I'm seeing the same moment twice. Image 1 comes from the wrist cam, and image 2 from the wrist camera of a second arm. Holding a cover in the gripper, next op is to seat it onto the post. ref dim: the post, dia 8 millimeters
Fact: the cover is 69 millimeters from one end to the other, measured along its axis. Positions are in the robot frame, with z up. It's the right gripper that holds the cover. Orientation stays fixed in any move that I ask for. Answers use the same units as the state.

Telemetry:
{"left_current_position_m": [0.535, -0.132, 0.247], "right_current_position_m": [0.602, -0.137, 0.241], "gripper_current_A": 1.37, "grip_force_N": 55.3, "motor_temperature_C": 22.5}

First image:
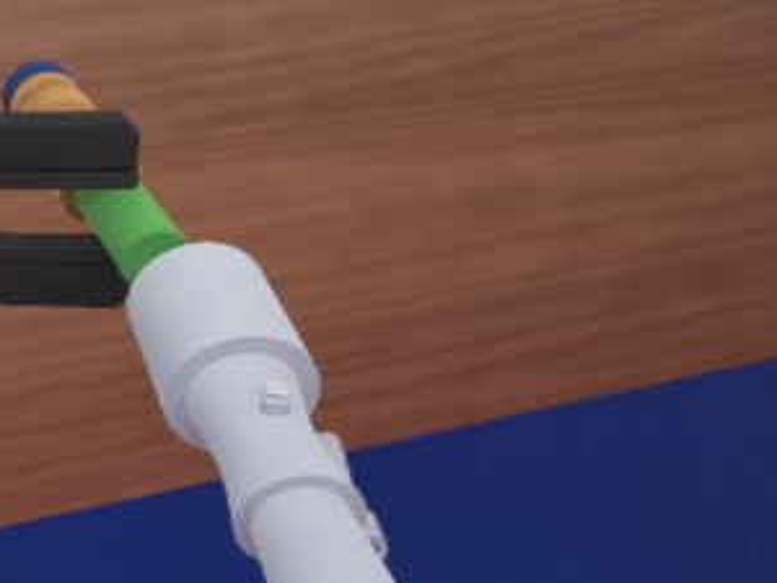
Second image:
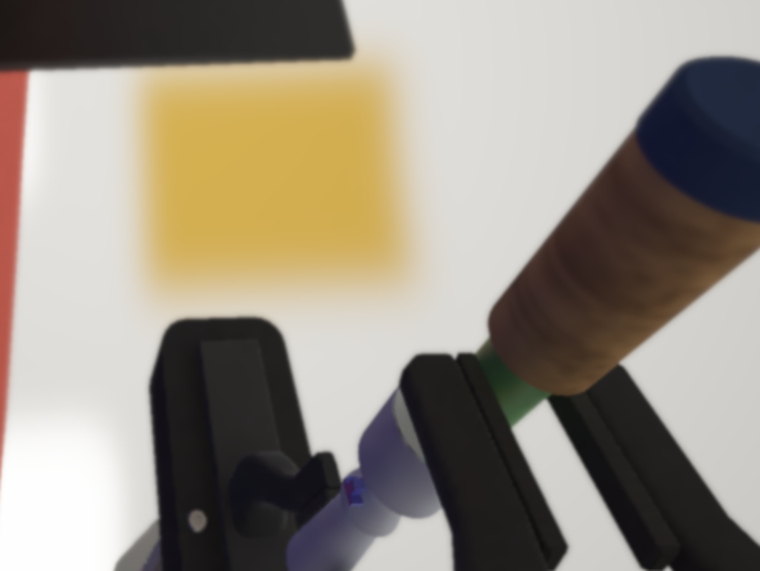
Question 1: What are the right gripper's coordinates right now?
[0.602, -0.137, 0.241]

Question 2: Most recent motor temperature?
22.5 C

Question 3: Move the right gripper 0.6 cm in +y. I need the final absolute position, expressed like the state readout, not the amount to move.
[0.602, -0.131, 0.241]
